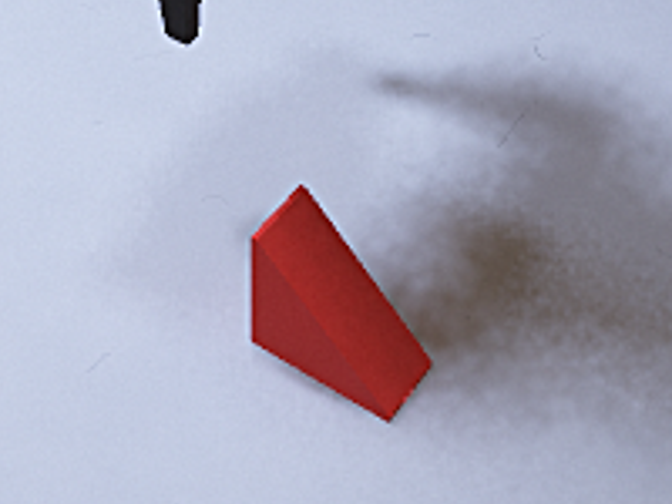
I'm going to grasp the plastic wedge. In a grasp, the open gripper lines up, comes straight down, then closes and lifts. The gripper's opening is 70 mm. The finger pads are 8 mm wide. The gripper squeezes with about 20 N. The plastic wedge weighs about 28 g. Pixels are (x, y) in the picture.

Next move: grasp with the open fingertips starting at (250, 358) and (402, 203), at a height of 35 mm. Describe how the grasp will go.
The fingers miss it, and close on air.
